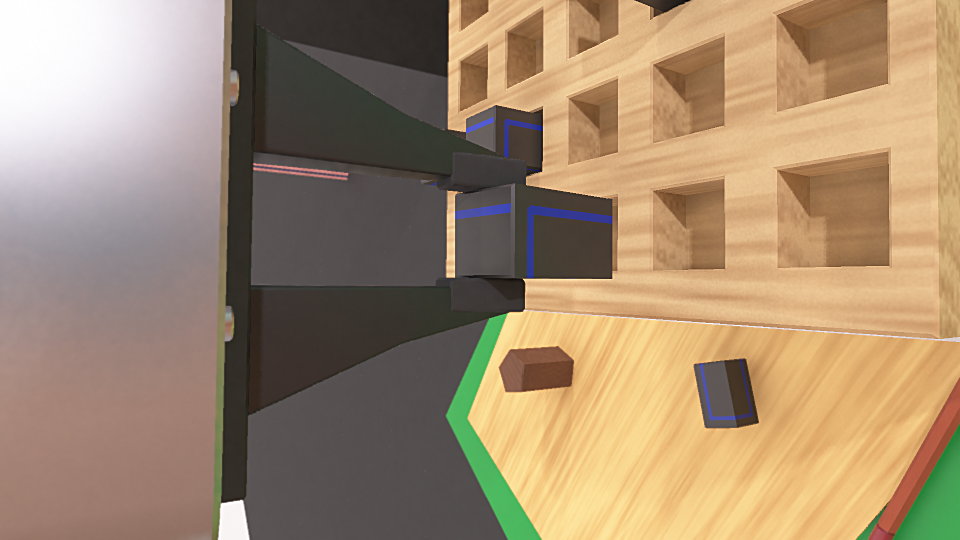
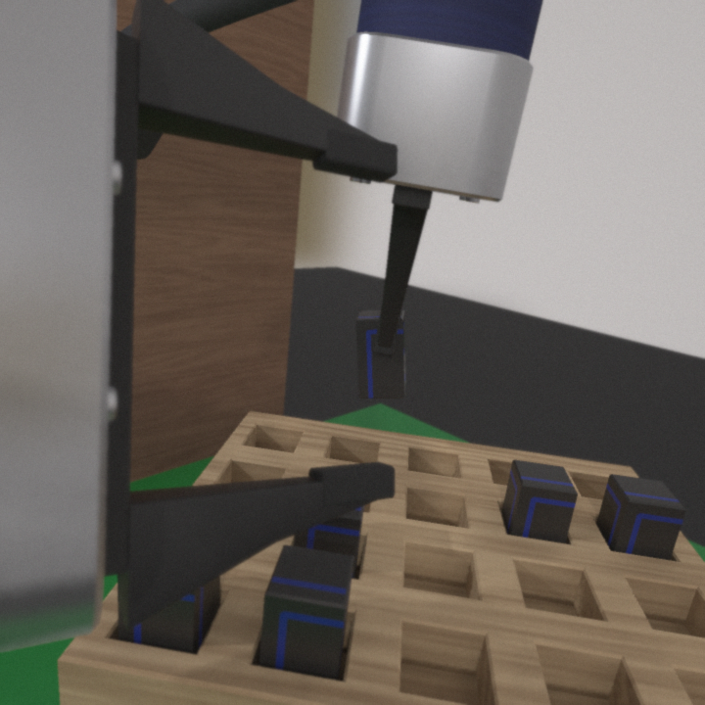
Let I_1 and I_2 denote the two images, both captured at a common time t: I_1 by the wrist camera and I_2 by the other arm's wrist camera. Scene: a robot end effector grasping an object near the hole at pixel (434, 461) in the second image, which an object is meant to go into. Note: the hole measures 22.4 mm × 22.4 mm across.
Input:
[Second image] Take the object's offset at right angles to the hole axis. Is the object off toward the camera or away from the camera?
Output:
away from the camera
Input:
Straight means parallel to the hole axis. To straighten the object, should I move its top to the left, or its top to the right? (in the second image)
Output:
Top to the right
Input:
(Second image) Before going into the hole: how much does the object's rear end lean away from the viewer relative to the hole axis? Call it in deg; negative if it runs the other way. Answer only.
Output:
0
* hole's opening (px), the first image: [589, 236]
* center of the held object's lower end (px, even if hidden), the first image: [582, 241]
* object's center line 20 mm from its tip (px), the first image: [526, 236]
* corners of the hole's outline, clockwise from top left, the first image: [566, 204], [616, 196], [616, 271], [566, 272]
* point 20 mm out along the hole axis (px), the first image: [540, 232]
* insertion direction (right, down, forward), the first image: [0.84, 0.02, 0.54]
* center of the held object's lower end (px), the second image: [383, 391]
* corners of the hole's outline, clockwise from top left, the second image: [409, 446], [458, 453], [461, 477], [408, 469]
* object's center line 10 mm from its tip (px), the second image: [382, 369]
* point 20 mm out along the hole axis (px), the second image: [441, 419]
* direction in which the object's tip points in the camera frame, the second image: [0.04, 0.96, 0.27]
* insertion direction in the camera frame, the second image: [-0.11, 0.95, 0.29]
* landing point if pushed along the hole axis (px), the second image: [375, 447]
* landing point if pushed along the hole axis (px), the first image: [655, 245]
